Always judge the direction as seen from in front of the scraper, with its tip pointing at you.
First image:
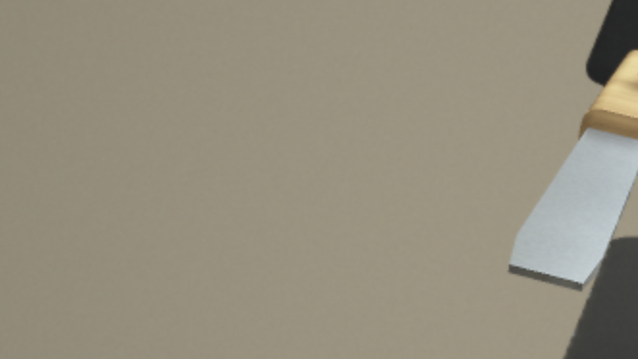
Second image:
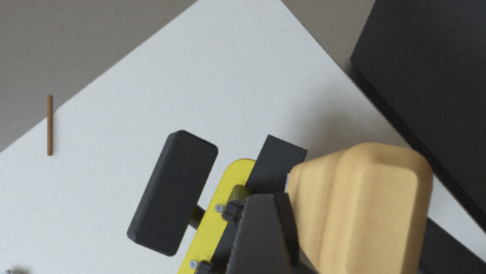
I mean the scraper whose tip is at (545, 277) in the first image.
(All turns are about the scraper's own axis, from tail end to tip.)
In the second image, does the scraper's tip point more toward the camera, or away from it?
Away

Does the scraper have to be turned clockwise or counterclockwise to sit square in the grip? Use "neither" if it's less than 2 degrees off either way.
Clockwise
